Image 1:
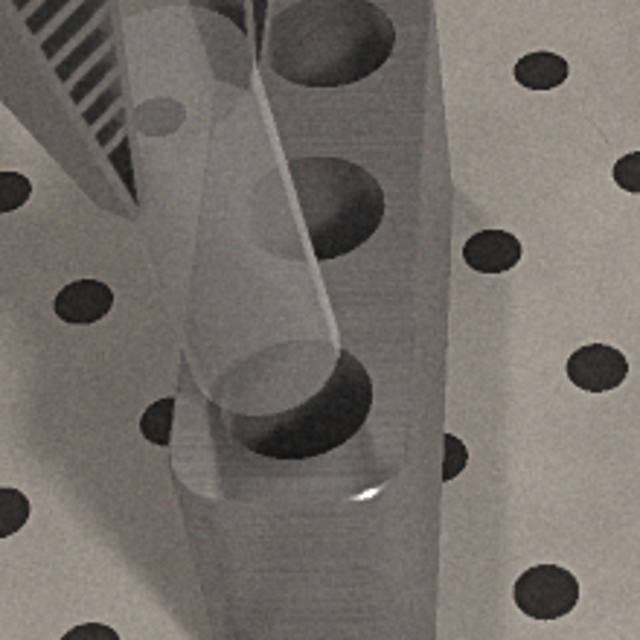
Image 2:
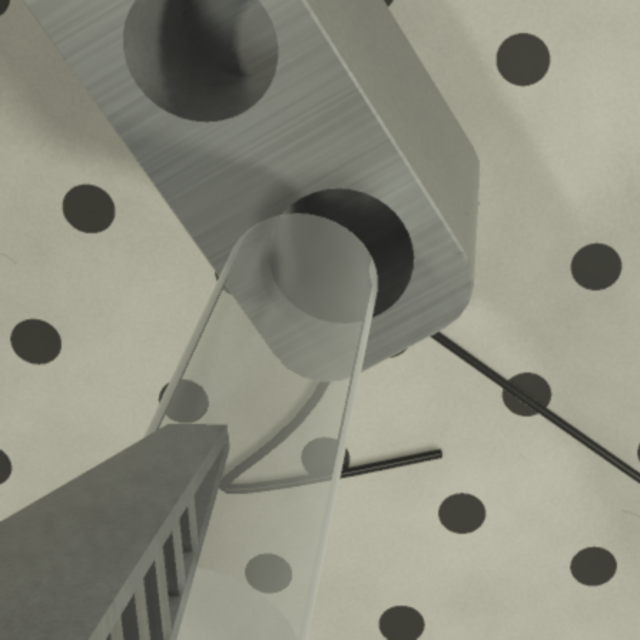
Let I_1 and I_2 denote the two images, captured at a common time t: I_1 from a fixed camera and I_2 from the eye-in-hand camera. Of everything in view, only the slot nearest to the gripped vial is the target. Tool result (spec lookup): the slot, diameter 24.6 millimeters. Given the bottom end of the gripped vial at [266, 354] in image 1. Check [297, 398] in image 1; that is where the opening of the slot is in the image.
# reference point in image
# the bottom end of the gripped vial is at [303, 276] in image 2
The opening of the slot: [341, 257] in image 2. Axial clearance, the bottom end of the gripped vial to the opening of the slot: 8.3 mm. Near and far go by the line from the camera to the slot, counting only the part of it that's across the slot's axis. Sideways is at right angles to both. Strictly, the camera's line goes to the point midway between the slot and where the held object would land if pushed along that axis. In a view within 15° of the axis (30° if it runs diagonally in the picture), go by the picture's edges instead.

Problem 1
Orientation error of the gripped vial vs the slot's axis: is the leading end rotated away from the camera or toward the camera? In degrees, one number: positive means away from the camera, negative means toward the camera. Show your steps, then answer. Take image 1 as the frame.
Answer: Leading end at [266, 354]
50 mm back along its center line: [199, 165]
If it were straight, that would be at [222, 136]
The difference has a component of 22.9 px toward the camera
At about 5.0 px/mm, that's 22.9 / 5.0 = 4.6 mm
Its rear end leans asin(4.6 / 50) = 5° that way, so its leading end points away from the camera
Final answer: 5
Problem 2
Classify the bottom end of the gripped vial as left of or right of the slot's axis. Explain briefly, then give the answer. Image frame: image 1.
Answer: Leading end at [266, 354], slot at [297, 398]
Gap along the axis ≈ 8.3 mm
Pushed straight in, it lands at [272, 386]
Its miss has a component of 21.4 px left
Scale that way ≈ 6.2 px/mm
Offset = 21.4 / 6.2 = 3.5 mm
Final answer: left
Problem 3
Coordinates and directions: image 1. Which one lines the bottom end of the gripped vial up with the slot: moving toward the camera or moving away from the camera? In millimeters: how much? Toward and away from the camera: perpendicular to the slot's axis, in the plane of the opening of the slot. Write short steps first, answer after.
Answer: Image 1: leading end at [266, 354], slot at [297, 398]
Image 2: leading end at [303, 276], slot at [341, 257]
Let g be the gap along the axis, d the offset away from image 1's camera, and s the offset to the right in image 1
s ≈ -3.5 mm
In image 1 it looks 7.8 mm out along the axis: 0.62 g + 0.78 d + 0.01 s = 7.8
In image 2 it looks 4.9 mm out along the axis: 0.42 g - 0.4 d - 0.82 s = 4.9
Solving: g = 8.2 mm, d = 3.5 mm
Final answer: toward, 3.5 mm
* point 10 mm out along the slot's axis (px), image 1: [289, 359]
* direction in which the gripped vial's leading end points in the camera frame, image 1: [0.11, 0.54, 0.83]
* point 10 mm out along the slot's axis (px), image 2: [332, 282]
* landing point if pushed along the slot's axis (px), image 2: [312, 256]
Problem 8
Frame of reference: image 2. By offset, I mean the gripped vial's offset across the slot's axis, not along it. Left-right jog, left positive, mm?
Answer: -4.5 mm
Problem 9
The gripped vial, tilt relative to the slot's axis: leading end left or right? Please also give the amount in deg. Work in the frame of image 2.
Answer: left, 3 degrees
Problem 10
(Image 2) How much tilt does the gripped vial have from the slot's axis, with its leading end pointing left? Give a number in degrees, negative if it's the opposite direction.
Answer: 3
